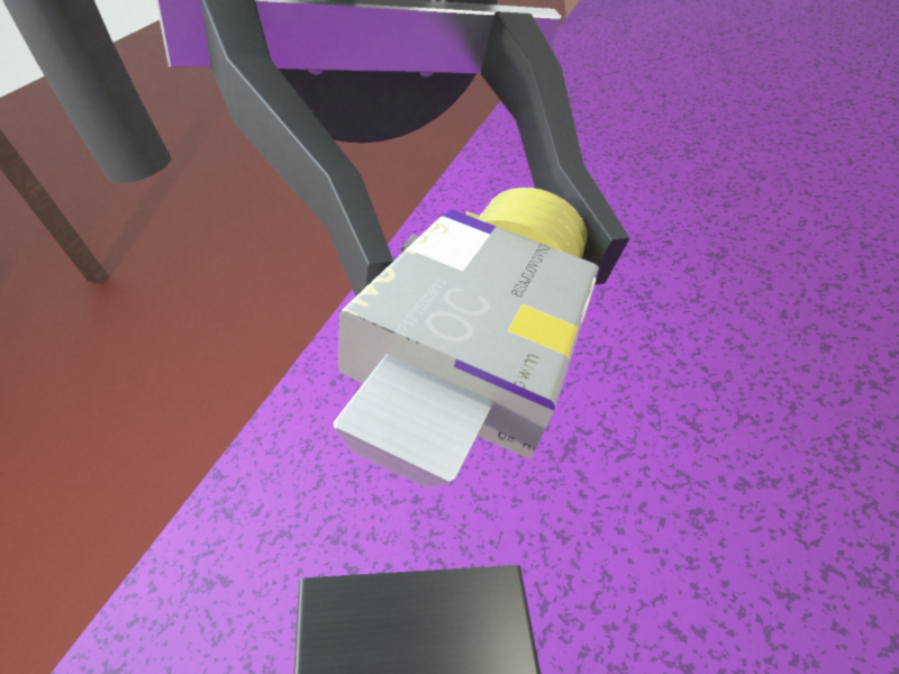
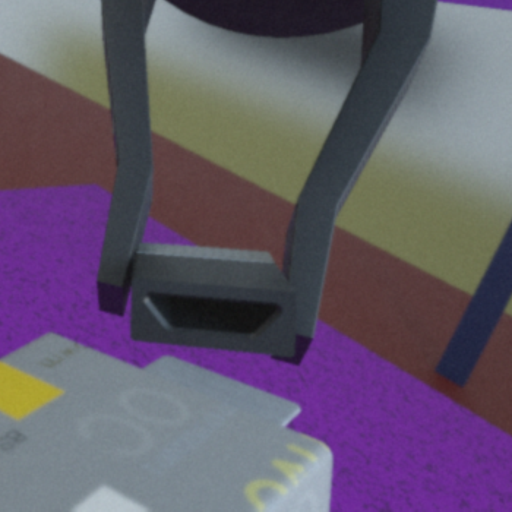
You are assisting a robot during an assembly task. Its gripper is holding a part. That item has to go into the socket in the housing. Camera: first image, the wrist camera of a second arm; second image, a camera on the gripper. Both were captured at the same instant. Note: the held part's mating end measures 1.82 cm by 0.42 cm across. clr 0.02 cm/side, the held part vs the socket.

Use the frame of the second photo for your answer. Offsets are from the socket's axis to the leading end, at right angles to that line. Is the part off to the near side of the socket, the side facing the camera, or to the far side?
far

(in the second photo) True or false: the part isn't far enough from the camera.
False

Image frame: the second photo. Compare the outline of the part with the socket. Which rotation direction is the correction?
Counterclockwise

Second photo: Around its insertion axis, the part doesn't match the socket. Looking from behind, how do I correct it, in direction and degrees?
Counter-clockwise by 2°

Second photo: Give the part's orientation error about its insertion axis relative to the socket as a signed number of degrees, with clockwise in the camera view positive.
2°

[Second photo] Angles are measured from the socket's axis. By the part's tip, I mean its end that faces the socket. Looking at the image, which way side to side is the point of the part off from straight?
Right

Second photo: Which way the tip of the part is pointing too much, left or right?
It points too much to the right.
